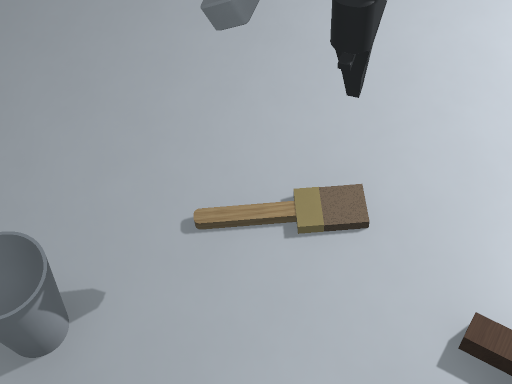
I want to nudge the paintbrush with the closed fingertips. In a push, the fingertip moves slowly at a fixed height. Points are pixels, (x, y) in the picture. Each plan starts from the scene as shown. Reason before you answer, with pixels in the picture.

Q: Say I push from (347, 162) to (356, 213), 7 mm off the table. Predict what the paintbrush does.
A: Center of mass: (296, 211)
Looking along the push, its line passes 59 mm left of the center of mass.
Pushing on the left turns it clockwise.
Answer: It slides, and turns clockwise by about 20° (seen from above).

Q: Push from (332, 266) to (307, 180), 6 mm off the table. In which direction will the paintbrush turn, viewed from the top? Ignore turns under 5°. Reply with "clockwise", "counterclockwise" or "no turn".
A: Center of mass: (296, 211)
Looking along the push, its line passes 20 mm right of the center of mass.
Pushing on the right turns it counterclockwise.
Answer: counterclockwise

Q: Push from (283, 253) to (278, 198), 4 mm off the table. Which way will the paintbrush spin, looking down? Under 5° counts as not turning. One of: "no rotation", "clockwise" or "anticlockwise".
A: Center of mass: (296, 211)
Looking along the push, its line passes 17 mm left of the center of mass.
Pushing on the left turns it clockwise.
Answer: clockwise
